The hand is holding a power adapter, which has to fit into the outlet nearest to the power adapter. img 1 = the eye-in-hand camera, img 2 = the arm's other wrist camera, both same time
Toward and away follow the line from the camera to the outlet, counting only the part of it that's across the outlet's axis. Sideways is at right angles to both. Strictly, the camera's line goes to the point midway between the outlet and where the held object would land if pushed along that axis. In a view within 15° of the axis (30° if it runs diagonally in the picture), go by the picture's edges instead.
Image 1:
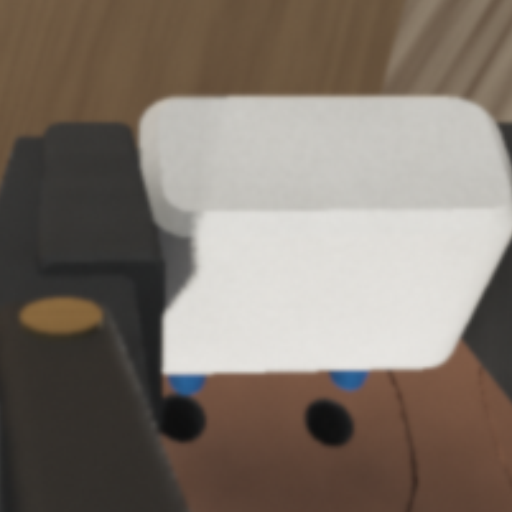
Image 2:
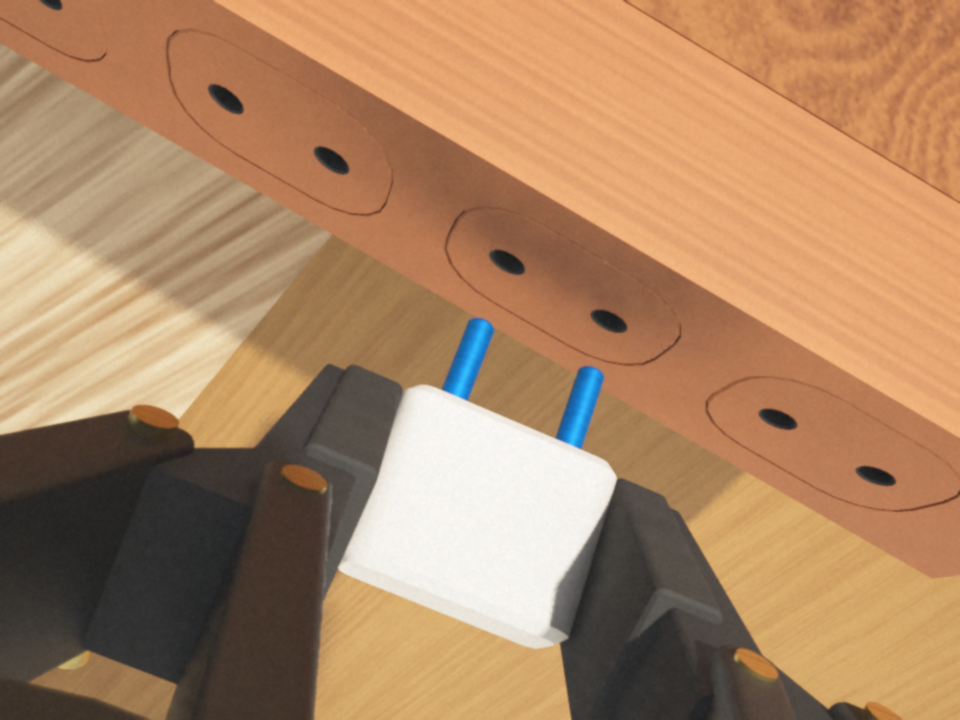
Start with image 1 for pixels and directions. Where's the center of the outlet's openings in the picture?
[255, 419]
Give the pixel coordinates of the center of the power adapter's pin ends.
[267, 377]
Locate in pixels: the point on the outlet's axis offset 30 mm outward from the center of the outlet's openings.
[324, 283]
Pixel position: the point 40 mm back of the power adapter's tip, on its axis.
[326, 169]
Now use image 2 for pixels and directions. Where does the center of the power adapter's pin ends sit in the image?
[537, 347]
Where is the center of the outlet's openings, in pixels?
[558, 291]
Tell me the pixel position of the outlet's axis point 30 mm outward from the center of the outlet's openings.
[475, 450]
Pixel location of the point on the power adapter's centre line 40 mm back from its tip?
[450, 589]
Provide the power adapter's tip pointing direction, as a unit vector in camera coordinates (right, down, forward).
[0.33, -0.86, 0.39]
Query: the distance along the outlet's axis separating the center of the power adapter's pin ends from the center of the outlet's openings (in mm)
10.2 mm
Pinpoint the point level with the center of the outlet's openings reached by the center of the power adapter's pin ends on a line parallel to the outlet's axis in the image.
[564, 295]
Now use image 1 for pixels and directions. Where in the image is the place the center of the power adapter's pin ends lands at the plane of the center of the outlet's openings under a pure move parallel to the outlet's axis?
[246, 419]
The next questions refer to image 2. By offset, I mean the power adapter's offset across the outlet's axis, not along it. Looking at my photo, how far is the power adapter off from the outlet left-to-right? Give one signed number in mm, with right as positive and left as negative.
+1.2 mm
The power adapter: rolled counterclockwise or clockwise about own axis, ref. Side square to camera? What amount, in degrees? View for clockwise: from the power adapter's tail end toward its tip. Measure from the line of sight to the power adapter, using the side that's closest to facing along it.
clockwise, 9°
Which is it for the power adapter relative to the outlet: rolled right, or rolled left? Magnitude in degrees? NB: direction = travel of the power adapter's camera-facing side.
0°
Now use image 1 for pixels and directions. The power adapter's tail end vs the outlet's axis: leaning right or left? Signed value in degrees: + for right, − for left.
-5
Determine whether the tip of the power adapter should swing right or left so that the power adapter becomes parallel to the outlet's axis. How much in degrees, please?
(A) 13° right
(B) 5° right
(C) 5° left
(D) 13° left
C
